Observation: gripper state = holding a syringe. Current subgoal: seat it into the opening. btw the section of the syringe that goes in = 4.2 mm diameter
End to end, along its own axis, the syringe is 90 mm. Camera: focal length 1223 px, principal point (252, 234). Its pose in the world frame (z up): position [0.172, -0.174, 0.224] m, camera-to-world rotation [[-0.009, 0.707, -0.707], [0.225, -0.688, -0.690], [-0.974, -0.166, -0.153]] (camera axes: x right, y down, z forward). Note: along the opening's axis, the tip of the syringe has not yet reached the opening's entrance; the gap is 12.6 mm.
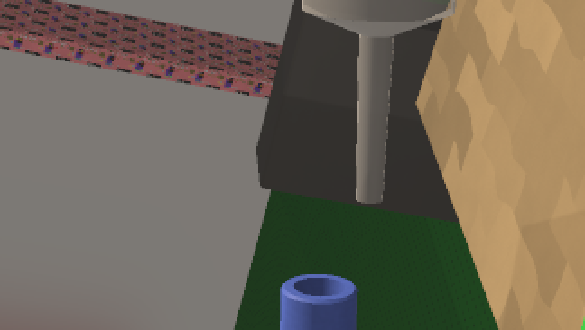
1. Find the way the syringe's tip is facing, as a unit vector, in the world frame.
[0.44, -0.88, -0.19]
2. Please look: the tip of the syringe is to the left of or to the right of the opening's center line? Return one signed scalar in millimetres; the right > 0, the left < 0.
6.0
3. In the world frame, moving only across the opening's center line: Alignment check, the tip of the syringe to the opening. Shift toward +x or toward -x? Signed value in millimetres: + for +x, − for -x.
-1.3
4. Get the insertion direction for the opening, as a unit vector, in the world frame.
[0.44, -0.88, -0.19]
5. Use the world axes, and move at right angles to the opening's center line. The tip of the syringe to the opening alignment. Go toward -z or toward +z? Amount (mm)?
+z, 5.6 mm
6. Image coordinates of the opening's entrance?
(319, 286)
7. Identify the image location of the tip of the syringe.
(369, 199)
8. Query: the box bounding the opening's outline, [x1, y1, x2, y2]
[293, 277, 345, 296]
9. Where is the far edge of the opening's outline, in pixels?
(320, 277)
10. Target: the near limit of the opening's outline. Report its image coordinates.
(318, 296)
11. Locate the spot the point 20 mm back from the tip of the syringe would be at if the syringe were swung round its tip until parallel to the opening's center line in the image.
(376, 43)
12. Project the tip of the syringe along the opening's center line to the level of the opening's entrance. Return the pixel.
(365, 291)
